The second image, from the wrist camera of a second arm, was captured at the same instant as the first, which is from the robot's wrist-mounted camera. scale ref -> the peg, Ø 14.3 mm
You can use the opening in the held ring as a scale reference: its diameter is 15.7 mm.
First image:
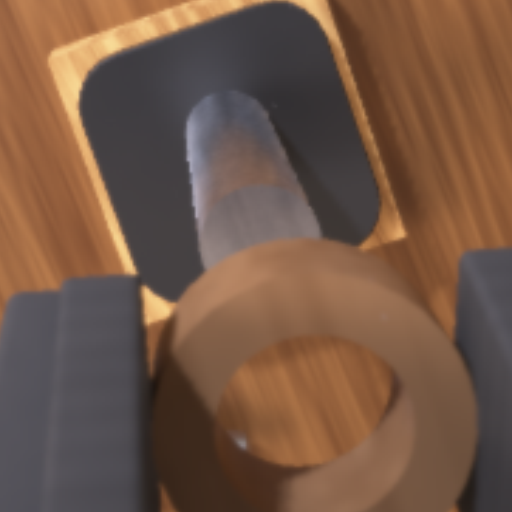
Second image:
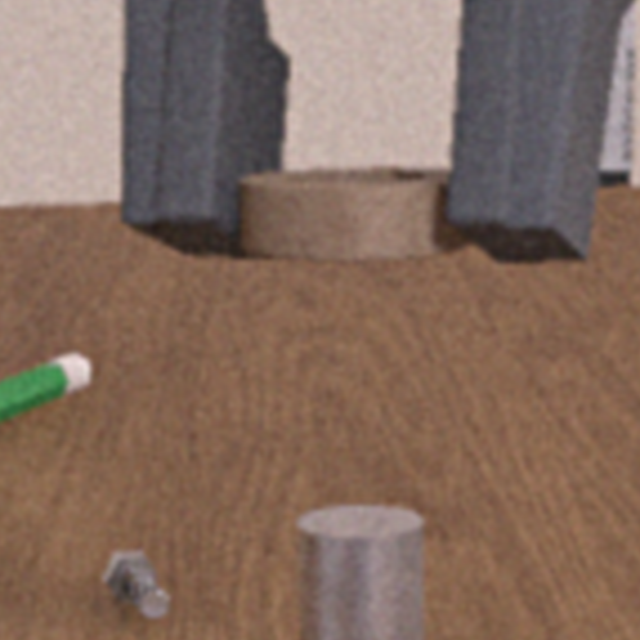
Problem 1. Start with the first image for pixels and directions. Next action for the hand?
It's lined up and straight, so slide it straight on.
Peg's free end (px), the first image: [260, 243]
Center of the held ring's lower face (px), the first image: [300, 380]
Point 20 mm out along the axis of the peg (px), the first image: [282, 321]
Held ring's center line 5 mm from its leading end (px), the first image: [309, 412]
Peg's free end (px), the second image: [359, 521]
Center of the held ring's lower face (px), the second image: [356, 246]
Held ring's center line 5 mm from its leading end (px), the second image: [356, 200]
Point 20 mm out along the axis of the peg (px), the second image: [358, 348]
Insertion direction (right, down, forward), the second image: [0.03, 0.96, 0.27]
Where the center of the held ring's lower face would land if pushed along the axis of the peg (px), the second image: [359, 521]
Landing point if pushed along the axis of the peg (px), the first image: [260, 242]
